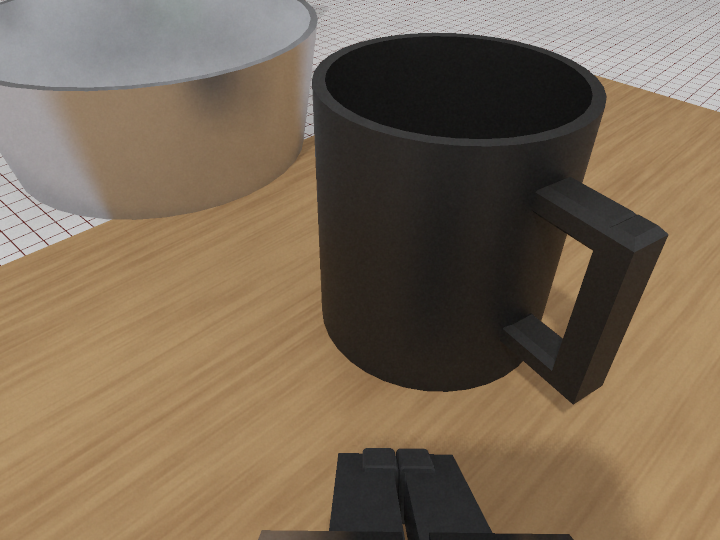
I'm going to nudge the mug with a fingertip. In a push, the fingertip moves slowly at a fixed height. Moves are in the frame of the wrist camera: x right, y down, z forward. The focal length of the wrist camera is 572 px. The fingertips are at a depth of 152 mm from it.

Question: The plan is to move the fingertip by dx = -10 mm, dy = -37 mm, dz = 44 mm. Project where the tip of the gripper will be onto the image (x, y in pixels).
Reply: [357, 320]

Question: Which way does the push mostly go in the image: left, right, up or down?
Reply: up

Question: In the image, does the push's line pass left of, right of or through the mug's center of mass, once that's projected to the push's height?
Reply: Left of it

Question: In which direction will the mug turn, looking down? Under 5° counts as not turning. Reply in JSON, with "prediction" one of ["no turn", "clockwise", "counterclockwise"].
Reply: {"prediction": "clockwise"}

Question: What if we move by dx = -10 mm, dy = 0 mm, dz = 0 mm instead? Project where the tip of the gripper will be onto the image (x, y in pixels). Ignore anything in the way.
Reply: [357, 474]

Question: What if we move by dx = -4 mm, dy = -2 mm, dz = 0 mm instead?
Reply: [378, 464]
